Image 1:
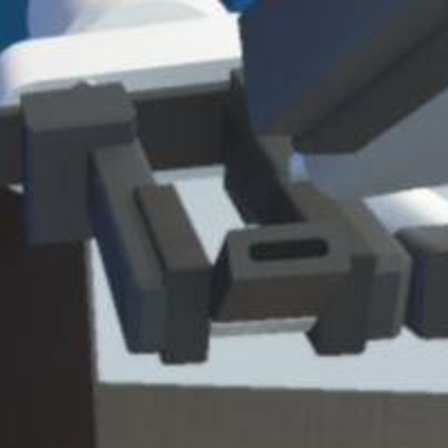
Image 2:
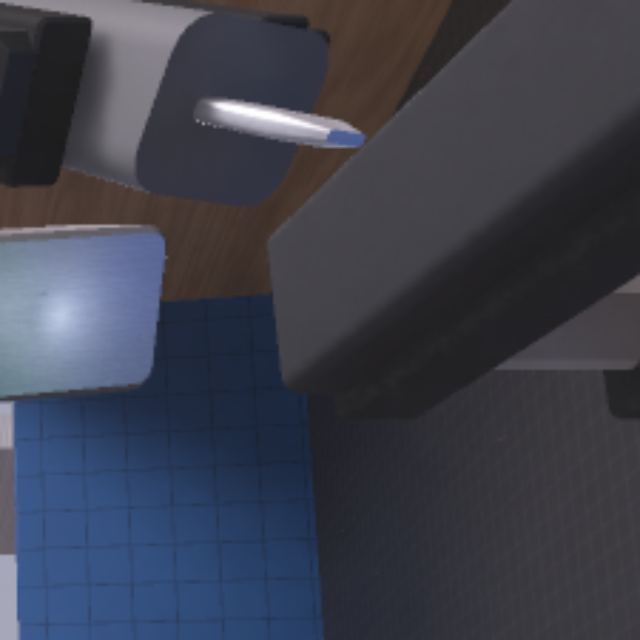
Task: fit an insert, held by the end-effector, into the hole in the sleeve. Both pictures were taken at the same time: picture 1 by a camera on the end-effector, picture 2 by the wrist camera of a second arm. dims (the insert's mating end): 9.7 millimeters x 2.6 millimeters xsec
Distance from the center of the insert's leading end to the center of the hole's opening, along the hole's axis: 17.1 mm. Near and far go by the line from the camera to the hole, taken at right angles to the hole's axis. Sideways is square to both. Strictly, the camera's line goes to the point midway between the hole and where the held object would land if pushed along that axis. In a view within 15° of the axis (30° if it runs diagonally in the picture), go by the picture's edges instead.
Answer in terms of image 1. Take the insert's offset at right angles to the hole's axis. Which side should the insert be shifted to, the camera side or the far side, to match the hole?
The camera side, 1.5 mm.
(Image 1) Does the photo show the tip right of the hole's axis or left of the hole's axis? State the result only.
Left
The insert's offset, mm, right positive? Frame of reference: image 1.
-2.2 mm
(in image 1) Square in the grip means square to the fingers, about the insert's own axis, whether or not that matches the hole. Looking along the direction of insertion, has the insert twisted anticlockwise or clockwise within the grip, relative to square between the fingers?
anticlockwise
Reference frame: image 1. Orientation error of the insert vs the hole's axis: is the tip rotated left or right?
Left
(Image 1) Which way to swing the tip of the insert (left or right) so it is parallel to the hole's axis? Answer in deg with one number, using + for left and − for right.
-17
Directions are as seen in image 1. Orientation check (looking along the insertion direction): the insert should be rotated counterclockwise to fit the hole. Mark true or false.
False
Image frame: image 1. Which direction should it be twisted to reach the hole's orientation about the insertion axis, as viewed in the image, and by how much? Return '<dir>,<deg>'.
clockwise,10
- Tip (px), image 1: (306, 175)
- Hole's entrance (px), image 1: (287, 249)
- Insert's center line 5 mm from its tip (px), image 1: (328, 159)
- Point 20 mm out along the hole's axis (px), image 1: (325, 180)
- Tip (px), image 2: (345, 138)
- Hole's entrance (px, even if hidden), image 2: (413, 221)
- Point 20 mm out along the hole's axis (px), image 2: (310, 154)
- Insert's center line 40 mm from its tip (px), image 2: (86, 82)
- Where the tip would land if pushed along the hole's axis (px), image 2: (437, 194)
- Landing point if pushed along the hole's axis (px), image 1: (276, 235)
